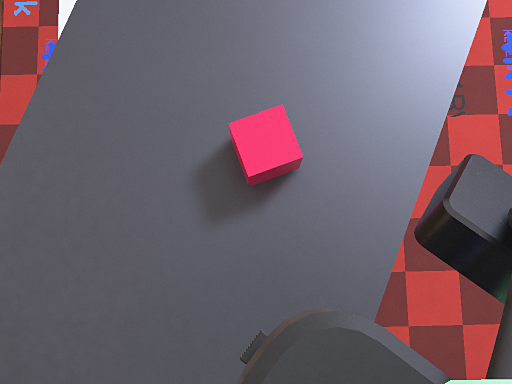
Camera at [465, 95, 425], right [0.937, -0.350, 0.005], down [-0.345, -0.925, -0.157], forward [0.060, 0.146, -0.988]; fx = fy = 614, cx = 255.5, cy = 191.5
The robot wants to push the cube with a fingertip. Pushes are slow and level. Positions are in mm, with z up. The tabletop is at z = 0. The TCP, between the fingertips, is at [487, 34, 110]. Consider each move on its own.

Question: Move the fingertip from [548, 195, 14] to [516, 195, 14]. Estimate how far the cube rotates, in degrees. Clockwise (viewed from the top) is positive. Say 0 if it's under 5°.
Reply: -33

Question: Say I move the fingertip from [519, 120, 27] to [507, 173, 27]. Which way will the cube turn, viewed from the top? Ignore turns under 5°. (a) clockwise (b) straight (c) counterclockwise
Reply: b

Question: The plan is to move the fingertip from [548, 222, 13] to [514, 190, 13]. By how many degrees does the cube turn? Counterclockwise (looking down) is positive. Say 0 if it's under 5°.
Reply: 0
